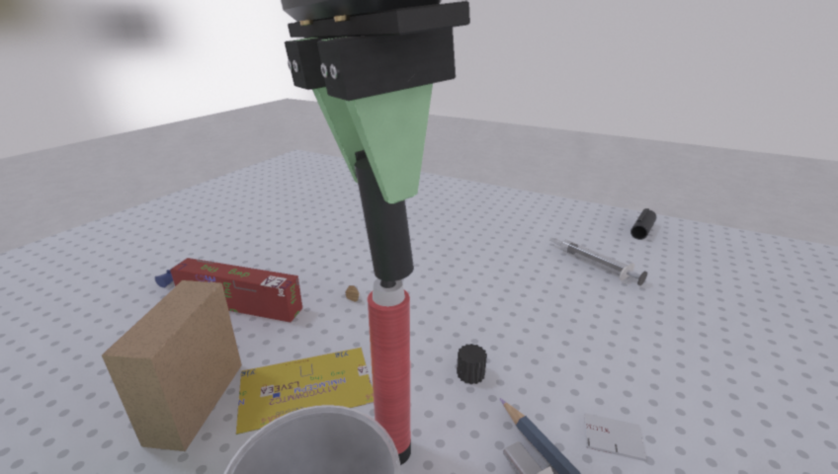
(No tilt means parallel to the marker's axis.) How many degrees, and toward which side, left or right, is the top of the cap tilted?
6 degrees, left
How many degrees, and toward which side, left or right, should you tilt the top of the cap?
6 degrees, right
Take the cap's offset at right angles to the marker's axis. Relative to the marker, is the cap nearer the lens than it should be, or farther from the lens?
Farther
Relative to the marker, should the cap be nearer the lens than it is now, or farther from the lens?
Nearer
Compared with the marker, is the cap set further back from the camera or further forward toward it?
Further back
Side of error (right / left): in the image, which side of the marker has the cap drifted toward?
Right
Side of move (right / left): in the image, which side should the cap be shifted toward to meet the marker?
Left
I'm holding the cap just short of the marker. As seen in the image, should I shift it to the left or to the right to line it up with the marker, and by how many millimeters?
To the left, 2.9 mm
